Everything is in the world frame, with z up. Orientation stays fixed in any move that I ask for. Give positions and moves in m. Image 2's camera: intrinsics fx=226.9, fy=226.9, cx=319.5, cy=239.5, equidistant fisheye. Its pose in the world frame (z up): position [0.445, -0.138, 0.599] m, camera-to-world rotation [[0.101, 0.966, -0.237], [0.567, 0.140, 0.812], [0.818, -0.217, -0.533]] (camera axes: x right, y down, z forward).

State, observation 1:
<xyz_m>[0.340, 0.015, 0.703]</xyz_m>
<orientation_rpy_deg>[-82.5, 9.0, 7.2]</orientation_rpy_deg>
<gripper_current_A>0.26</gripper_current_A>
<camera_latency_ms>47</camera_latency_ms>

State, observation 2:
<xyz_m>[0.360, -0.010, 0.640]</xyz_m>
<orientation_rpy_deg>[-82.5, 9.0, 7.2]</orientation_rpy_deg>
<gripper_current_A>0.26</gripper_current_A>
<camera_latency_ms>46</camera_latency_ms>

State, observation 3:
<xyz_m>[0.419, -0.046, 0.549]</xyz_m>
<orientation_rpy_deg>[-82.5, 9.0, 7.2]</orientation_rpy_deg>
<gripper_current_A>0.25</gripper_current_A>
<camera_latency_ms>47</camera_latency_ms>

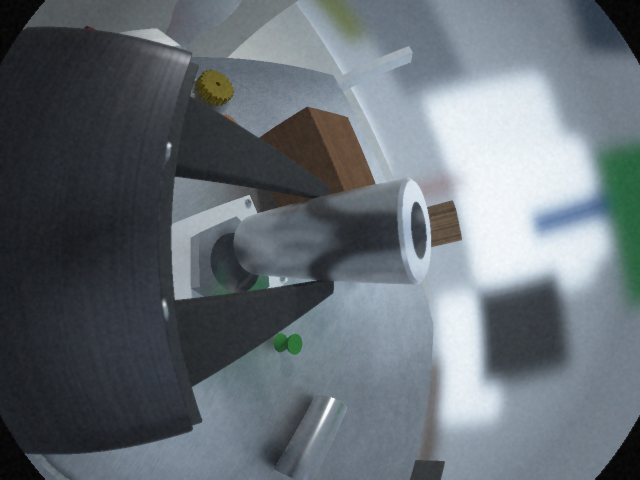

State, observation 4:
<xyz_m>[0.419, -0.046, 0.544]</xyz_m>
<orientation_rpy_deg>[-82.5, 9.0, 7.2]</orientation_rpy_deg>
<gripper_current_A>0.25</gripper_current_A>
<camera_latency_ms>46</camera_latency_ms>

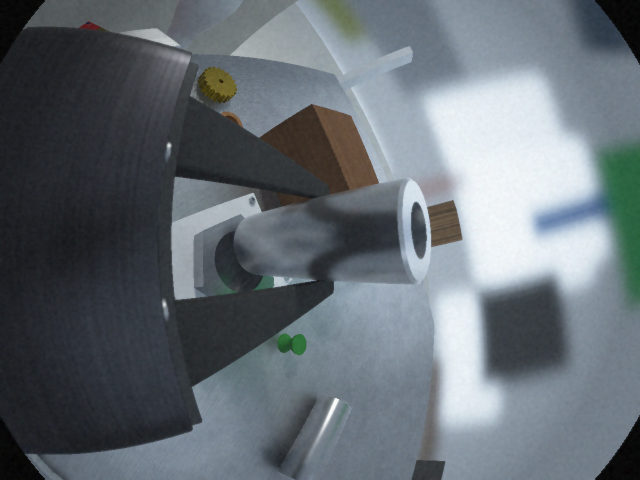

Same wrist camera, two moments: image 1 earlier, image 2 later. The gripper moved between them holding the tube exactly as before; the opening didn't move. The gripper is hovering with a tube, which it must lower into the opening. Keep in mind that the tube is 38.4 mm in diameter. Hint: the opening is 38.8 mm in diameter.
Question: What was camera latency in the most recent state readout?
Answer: 46 ms
